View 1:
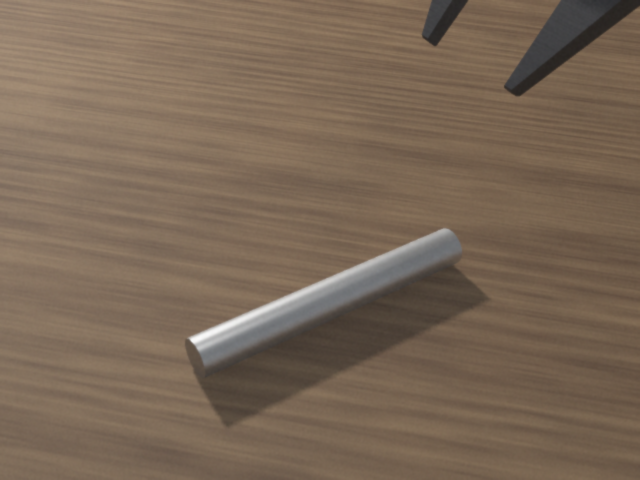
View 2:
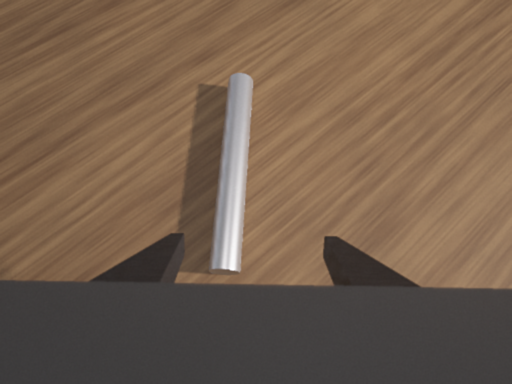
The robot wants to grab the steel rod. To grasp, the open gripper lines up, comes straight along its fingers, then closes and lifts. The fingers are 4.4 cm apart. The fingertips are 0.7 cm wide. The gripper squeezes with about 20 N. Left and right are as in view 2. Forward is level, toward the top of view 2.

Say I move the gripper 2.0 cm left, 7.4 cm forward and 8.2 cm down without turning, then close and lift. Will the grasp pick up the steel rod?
Yes.

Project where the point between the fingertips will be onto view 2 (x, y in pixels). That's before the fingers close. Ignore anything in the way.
[217, 162]

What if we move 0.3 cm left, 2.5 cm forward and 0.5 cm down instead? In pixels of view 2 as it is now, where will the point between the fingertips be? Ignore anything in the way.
[246, 180]

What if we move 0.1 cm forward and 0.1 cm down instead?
[255, 243]

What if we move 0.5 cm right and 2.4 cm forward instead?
[268, 176]

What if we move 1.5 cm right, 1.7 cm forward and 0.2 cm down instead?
[297, 197]

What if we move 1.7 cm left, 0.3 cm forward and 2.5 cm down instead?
[207, 254]

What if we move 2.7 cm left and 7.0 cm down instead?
[194, 283]

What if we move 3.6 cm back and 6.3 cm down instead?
[250, 365]

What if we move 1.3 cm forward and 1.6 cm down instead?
[253, 222]
